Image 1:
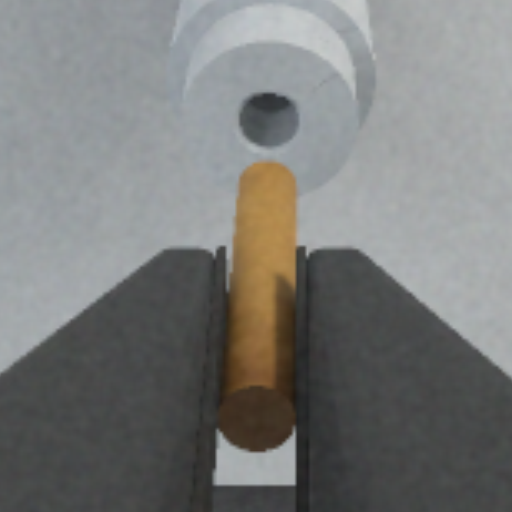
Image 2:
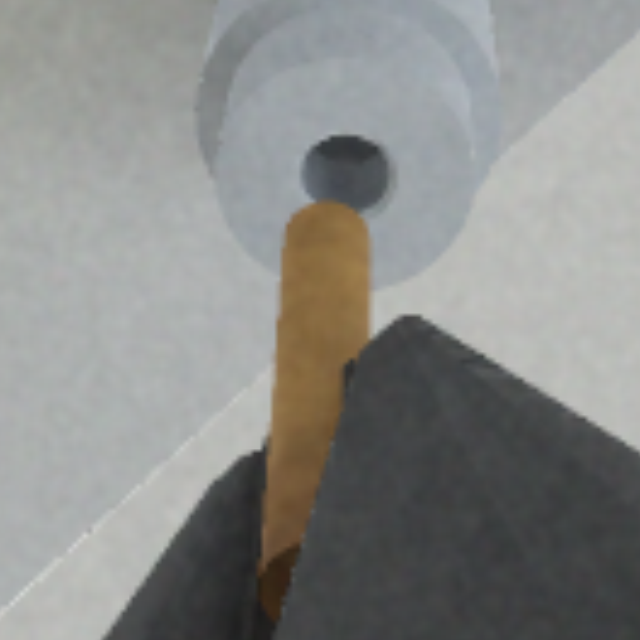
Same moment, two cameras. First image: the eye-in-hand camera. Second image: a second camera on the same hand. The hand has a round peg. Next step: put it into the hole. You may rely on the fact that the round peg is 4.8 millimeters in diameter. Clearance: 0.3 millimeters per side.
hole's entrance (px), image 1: (269, 123)
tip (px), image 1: (267, 187)
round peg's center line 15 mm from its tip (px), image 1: (262, 287)
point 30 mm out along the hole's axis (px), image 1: (261, 327)
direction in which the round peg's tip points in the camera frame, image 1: [0.00, -0.31, 0.95]
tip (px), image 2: (326, 240)
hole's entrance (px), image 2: (345, 178)
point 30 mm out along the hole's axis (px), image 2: (329, 470)
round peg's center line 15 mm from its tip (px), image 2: (322, 391)
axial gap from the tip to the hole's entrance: 9 mm
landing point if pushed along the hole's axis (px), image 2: (331, 166)
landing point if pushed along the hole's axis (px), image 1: (269, 134)
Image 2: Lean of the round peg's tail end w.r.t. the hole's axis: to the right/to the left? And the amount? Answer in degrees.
right, 1 deg
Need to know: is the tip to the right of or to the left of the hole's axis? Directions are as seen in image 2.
left
